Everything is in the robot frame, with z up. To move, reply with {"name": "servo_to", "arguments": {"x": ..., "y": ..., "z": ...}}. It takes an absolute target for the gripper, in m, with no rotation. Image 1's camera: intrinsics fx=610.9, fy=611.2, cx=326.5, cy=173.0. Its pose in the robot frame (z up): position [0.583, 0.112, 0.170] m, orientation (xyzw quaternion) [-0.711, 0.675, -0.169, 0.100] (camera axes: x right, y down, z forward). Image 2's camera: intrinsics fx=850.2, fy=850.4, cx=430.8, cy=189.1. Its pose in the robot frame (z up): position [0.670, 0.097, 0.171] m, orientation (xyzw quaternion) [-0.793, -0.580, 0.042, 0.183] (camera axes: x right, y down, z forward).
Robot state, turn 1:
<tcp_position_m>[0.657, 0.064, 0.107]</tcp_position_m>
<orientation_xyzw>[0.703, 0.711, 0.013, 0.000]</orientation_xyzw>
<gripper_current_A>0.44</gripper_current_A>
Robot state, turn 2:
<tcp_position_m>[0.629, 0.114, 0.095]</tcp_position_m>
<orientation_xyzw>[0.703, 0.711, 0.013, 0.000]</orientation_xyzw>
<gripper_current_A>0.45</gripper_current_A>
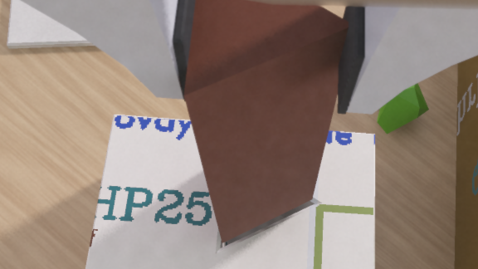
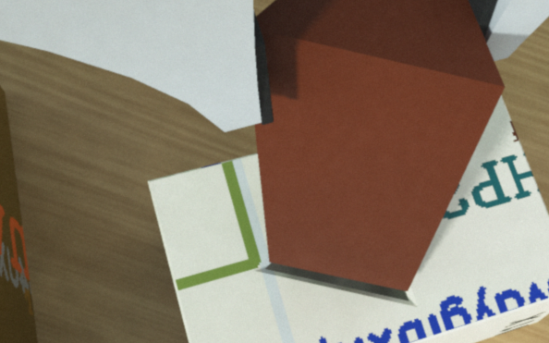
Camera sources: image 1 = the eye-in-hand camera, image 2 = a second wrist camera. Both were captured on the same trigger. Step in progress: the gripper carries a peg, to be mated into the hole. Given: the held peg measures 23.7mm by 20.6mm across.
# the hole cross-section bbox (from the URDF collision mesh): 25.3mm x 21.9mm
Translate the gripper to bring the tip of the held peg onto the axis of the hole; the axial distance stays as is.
{"name": "servo_to", "arguments": {"x": 0.629, "y": 0.114, "z": 0.095}}
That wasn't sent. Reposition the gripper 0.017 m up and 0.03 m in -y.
{"name": "servo_to", "arguments": {"x": 0.629, "y": 0.084, "z": 0.112}}
